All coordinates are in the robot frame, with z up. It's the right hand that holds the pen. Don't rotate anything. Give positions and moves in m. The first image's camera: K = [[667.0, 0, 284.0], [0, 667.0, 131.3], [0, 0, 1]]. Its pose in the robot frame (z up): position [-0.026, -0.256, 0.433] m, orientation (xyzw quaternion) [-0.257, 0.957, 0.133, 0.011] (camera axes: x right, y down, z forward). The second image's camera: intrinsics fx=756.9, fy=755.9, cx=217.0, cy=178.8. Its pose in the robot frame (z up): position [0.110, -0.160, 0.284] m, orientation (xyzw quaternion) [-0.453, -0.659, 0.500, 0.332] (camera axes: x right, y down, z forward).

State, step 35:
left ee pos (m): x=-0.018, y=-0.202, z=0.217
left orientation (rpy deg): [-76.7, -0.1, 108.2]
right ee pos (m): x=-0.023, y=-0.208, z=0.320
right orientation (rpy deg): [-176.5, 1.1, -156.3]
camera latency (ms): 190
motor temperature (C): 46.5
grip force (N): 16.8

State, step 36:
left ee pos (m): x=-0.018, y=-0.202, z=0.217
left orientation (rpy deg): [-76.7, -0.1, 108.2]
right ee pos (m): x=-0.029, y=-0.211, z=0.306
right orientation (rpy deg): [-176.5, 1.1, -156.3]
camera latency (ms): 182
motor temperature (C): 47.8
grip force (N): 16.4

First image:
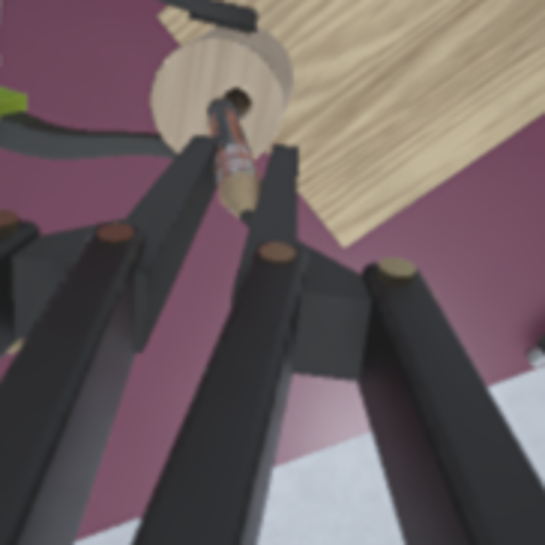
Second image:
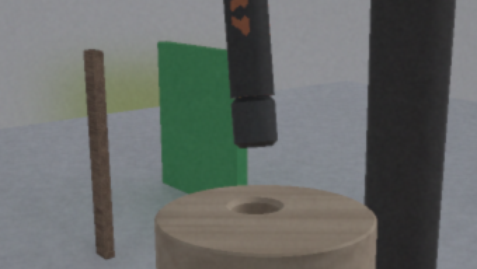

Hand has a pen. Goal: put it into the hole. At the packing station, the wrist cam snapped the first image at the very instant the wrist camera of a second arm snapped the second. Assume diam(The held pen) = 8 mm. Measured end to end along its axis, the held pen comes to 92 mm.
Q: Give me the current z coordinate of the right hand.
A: 0.306 m
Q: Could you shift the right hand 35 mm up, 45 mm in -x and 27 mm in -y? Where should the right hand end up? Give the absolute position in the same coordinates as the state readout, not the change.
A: x=-0.074, y=-0.238, z=0.341
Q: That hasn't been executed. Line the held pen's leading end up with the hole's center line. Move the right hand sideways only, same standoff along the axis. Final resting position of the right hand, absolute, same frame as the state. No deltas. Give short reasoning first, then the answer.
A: Now at x=-0.029, y=-0.211, z=0.306
Move by x=-0.002, y=-0.001, z=0.000
x: -0.029 - 0.002 = -0.031
y: -0.211 - 0.001 = -0.212
z: 0.306 + 0.000 = 0.306
Answer: x=-0.031, y=-0.212, z=0.306
